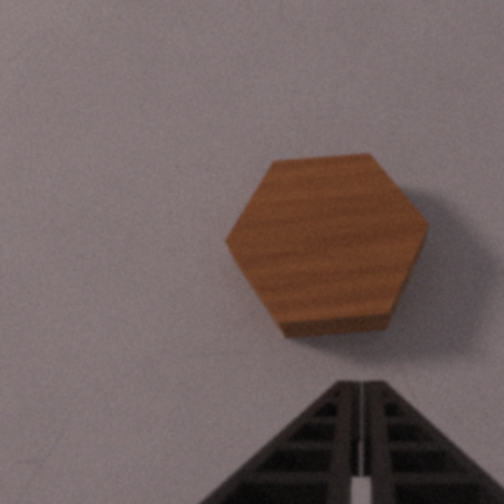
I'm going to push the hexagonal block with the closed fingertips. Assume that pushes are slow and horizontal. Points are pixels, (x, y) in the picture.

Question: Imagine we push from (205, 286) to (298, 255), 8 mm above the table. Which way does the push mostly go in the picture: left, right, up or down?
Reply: right

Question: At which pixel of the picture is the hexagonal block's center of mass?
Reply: (328, 243)

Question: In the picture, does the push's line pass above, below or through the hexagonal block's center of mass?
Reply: Through it

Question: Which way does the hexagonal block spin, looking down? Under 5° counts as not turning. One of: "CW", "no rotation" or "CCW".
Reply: no rotation
